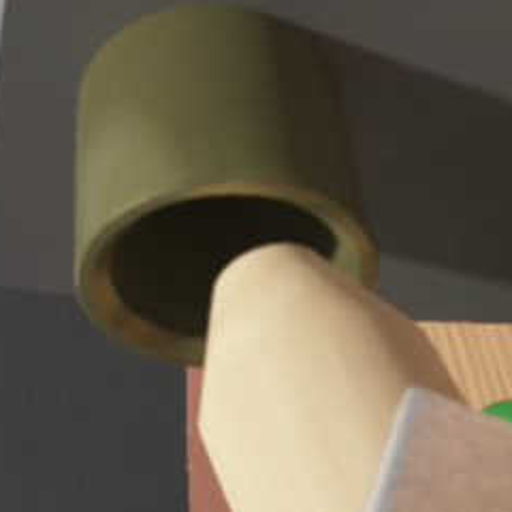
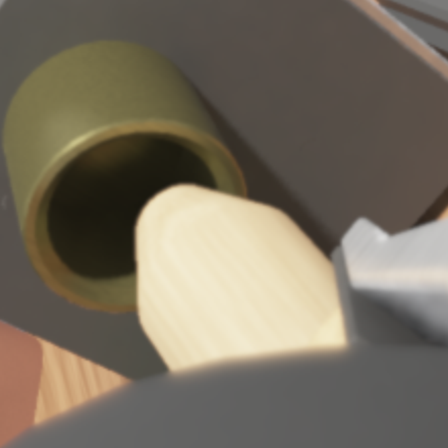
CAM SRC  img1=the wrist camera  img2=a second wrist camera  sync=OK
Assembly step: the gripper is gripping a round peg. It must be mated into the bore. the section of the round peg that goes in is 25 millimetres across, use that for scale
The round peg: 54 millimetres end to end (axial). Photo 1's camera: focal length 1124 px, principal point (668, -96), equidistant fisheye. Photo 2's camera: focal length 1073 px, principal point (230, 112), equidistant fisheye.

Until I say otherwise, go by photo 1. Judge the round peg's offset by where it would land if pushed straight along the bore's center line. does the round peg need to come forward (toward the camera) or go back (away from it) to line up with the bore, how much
back, 2.9 mm
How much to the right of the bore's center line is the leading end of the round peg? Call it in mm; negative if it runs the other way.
4.4
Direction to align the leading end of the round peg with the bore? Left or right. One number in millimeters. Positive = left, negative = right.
4.4
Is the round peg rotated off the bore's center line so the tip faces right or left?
Left
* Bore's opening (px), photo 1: (228, 286)
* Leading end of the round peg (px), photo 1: (269, 283)
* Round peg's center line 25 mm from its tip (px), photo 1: (360, 476)
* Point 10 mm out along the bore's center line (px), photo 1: (238, 361)
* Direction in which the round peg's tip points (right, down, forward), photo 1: [-0.54, -0.52, 0.66]
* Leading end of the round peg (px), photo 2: (175, 221)
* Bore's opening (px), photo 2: (137, 222)
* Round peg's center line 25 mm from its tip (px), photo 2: (258, 327)
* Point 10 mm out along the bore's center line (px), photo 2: (152, 261)
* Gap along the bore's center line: 2.4 mm
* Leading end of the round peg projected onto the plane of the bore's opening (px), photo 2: (171, 212)
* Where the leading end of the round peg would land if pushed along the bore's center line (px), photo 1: (266, 266)
